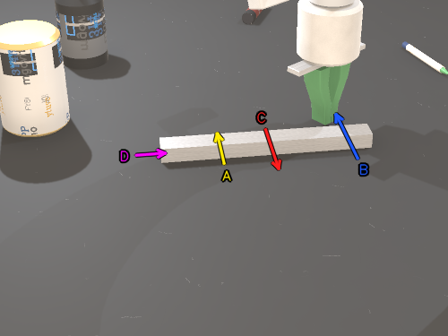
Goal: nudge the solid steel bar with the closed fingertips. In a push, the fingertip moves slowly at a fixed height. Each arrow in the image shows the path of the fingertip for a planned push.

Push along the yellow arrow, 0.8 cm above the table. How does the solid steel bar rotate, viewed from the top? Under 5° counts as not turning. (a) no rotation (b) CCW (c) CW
c
